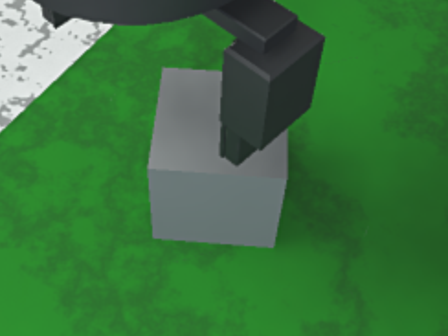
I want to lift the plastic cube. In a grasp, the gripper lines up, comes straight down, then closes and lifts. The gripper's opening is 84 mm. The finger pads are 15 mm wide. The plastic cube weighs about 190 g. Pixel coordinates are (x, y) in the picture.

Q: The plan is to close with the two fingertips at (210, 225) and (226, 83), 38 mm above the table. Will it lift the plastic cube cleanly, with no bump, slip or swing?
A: Yes
